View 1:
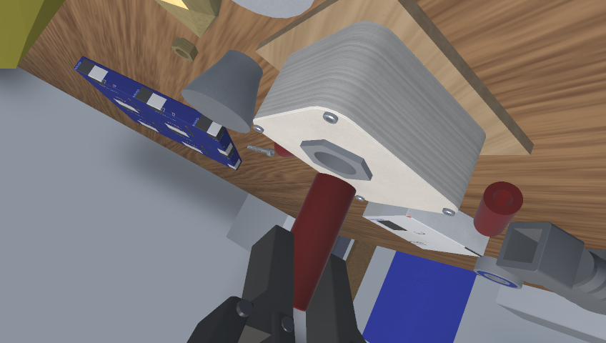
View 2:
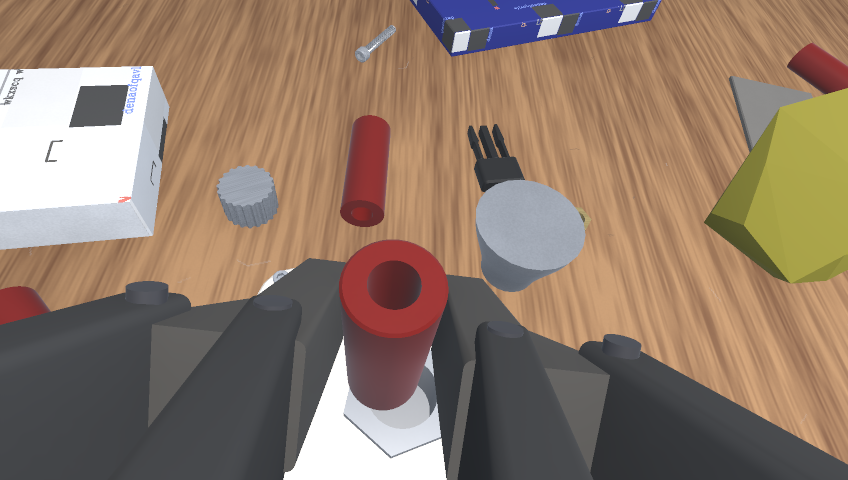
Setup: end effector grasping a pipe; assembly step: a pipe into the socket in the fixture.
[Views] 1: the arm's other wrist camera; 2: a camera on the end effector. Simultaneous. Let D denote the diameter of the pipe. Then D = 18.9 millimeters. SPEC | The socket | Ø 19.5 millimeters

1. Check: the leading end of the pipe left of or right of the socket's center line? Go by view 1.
Right
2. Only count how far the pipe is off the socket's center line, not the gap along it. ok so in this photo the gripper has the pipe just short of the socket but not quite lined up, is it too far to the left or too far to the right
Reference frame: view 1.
too far to the right
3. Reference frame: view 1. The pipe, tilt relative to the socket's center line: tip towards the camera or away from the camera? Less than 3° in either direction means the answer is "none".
none
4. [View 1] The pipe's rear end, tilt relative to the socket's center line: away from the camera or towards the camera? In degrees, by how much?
Towards, 2°
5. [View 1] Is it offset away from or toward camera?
Away
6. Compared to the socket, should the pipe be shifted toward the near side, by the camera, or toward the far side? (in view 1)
Toward the near side, 4.7 mm.
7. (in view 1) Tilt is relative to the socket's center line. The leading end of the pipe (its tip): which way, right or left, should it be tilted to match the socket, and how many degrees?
Right, 2°
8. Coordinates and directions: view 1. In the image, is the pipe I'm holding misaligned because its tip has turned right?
No
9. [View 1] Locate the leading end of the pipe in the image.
(335, 183)
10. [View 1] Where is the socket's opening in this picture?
(334, 163)
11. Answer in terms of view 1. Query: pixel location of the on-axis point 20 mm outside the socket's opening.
(314, 205)
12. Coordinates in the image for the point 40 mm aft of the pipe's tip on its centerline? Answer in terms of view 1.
(297, 271)
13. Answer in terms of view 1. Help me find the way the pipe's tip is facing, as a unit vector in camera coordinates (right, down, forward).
[0.41, -0.87, 0.26]
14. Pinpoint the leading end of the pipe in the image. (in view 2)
(383, 373)
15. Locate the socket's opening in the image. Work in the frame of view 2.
(402, 391)
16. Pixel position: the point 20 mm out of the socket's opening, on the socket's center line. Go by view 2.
(409, 366)
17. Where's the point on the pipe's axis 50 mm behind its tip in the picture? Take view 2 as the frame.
(393, 290)
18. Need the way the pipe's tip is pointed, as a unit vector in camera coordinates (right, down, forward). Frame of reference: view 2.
[-0.11, 0.53, 0.84]
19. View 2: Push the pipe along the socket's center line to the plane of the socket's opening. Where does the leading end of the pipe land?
(382, 381)
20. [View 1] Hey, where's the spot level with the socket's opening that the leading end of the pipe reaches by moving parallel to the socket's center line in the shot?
(342, 170)
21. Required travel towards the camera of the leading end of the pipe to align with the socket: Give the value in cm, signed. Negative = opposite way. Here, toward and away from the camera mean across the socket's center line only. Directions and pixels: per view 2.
0.17
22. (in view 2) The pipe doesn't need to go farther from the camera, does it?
No, it doesn't.
